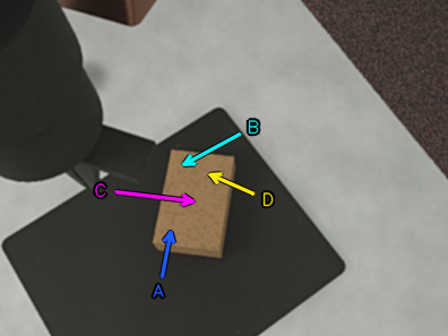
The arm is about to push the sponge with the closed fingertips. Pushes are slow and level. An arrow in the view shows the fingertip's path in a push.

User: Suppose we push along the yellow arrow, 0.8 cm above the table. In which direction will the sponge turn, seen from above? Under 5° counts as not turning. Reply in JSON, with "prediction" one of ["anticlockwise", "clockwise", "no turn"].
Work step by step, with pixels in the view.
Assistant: The push goes from (252, 193) to (210, 174).
In the view, it goes mostly left.
The center of mass is at (196, 203).
The push's line passes above the center of mass.
Pushing left, above the center of mass, turns it counterclockwise.
Answer: {"prediction": "anticlockwise"}
